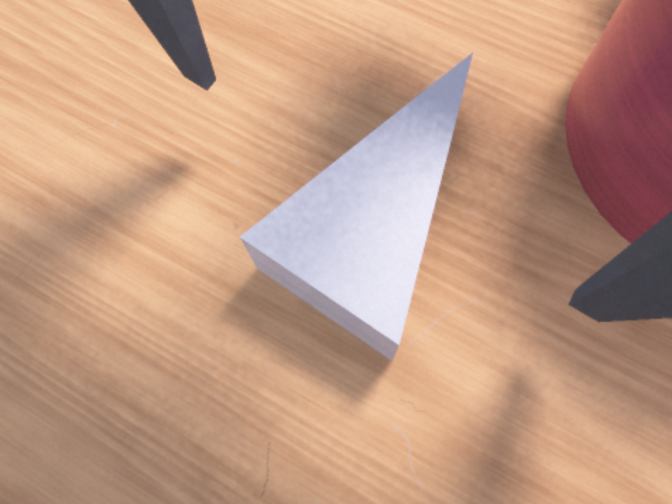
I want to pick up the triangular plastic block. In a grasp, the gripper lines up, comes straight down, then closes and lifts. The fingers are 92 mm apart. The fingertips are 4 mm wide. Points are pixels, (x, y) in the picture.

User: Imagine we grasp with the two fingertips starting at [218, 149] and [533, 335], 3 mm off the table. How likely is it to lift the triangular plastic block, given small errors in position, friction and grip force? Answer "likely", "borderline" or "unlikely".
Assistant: likely
